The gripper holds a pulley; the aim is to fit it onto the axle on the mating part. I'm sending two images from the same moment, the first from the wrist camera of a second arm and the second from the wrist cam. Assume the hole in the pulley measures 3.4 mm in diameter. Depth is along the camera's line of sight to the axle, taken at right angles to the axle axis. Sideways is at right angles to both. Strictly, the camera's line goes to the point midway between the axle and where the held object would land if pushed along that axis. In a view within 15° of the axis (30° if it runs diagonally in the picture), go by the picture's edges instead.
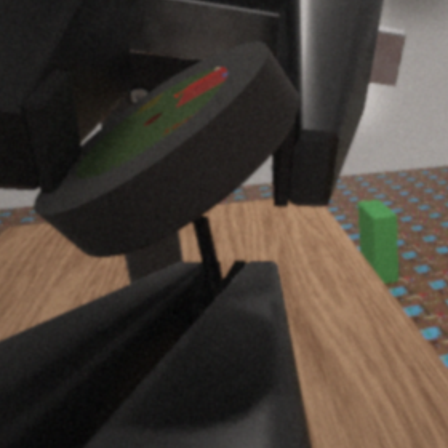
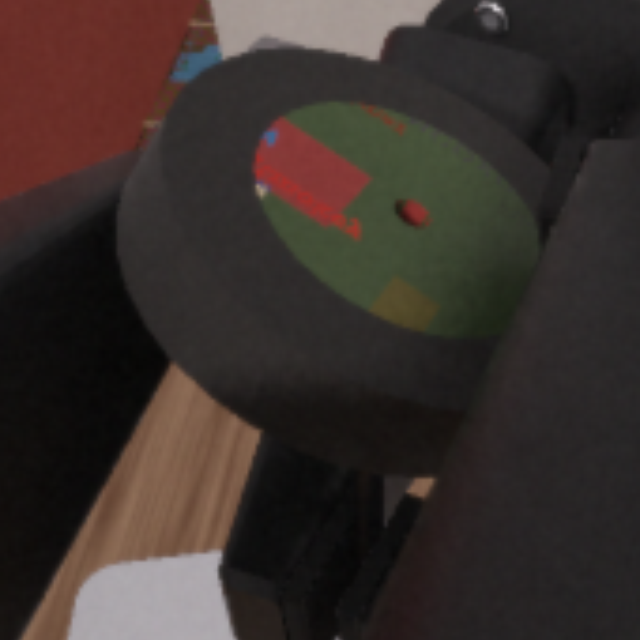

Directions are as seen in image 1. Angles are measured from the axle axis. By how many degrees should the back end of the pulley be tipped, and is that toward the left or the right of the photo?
27°, toward the right.

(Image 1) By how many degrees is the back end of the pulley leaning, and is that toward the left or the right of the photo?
27°, toward the left.

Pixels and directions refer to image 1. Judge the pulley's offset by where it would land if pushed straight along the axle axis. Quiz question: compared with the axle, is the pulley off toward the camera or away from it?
Toward it
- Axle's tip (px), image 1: x=200, y=219
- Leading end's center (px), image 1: x=193, y=165
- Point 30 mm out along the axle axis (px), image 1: x=161, y=50
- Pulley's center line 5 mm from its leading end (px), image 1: x=172, y=141
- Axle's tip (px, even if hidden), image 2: x=367, y=419
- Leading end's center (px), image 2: x=362, y=283
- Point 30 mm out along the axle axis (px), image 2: x=364, y=147
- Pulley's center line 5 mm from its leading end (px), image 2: x=388, y=246
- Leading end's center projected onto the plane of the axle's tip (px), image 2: x=363, y=385
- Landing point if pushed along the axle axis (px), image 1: x=207, y=229
